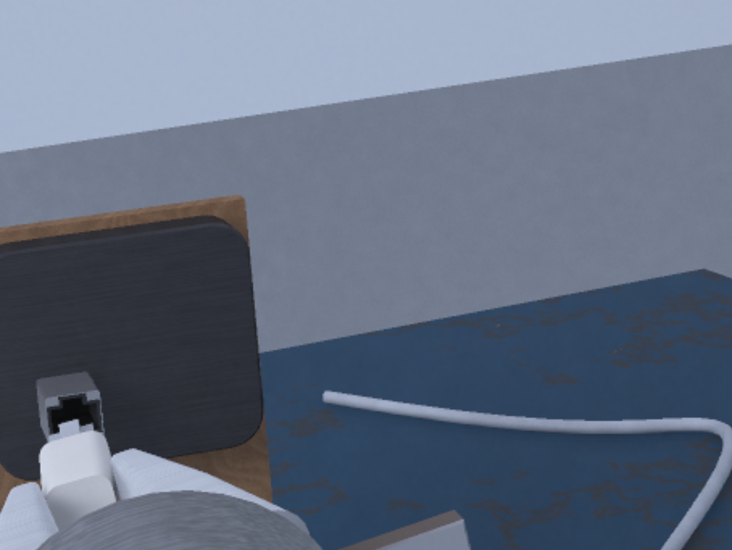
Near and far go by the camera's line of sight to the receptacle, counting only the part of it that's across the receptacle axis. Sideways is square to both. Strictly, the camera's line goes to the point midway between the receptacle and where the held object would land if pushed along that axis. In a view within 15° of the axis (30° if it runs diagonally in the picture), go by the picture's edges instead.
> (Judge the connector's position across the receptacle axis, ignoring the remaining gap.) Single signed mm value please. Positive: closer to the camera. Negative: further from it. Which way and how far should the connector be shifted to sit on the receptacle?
1.9

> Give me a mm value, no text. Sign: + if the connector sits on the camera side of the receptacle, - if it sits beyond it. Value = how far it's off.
-1.9

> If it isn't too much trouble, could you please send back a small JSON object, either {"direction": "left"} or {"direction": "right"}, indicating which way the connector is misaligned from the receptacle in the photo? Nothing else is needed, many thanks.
{"direction": "left"}

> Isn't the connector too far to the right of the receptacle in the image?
No

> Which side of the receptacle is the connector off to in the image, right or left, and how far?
Left, 2.7 mm

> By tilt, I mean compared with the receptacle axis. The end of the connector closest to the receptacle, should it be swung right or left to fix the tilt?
It should be swung left.

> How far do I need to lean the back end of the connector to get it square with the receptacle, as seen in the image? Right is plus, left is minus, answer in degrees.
6°

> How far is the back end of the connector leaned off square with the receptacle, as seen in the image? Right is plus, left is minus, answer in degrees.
-6°

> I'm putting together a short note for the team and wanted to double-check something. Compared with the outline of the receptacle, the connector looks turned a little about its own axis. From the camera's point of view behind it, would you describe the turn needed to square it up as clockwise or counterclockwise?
Clockwise

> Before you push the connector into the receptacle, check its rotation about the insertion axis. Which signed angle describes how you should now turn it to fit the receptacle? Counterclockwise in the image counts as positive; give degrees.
-9°

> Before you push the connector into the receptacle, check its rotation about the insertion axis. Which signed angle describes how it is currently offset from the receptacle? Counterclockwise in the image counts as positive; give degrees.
+9°
